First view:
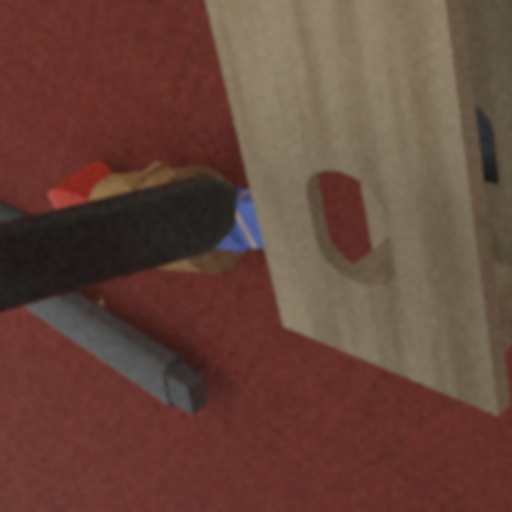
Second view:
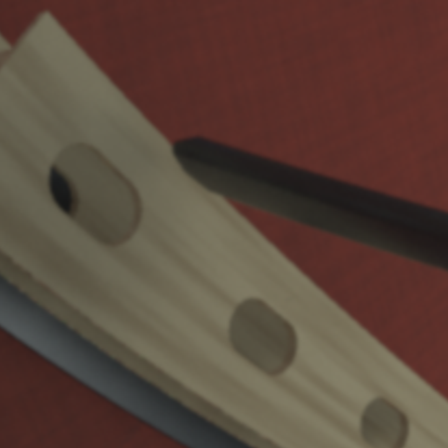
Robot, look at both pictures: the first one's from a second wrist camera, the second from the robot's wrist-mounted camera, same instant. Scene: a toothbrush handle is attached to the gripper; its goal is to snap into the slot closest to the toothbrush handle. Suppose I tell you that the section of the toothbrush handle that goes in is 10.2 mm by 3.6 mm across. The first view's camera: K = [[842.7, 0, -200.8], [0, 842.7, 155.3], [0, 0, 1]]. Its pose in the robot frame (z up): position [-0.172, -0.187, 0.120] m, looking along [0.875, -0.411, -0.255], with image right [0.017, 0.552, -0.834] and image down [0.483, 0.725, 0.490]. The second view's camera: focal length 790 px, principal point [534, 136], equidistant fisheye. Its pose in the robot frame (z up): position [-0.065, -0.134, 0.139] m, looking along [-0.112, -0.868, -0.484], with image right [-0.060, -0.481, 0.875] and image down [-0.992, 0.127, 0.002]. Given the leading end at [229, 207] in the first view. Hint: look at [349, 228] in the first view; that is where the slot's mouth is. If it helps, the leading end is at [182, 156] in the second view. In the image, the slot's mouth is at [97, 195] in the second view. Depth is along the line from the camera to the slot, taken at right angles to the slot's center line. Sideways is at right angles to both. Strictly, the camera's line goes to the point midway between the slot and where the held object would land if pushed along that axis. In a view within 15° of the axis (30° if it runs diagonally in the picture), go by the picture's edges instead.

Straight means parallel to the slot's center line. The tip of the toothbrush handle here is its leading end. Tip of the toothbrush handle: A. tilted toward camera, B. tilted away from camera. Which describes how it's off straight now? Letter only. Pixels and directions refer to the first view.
B

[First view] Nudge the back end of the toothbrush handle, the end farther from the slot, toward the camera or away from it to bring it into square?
Away from it

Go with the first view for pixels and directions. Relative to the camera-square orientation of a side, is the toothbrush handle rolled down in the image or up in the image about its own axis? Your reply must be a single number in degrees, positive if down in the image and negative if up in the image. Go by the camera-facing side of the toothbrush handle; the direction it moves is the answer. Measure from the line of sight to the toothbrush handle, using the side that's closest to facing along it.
27.9

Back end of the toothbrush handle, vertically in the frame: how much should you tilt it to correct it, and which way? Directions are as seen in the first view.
13.8°, down

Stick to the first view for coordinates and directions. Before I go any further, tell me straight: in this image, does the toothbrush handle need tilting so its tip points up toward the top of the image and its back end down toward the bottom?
Yes

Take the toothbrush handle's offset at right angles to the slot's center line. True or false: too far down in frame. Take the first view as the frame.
False

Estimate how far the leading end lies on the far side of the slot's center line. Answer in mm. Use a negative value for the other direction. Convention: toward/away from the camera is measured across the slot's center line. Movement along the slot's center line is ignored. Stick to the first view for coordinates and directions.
4.2

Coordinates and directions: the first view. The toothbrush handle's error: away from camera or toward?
Away from the camera.
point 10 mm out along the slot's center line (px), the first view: [290, 273]
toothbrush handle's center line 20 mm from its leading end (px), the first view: [105, 240]
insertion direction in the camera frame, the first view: [0.83, -0.49, 0.25]
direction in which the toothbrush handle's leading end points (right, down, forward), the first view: [0.91, -0.16, 0.38]
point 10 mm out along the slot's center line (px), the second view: [135, 200]
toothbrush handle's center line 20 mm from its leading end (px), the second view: [307, 198]
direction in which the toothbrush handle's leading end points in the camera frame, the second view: [-0.94, -0.24, 0.23]
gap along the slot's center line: 6.9 mm
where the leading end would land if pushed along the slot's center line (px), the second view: [154, 155]
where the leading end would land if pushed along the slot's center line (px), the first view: [267, 180]

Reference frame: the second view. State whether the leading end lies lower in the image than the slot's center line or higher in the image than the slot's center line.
higher
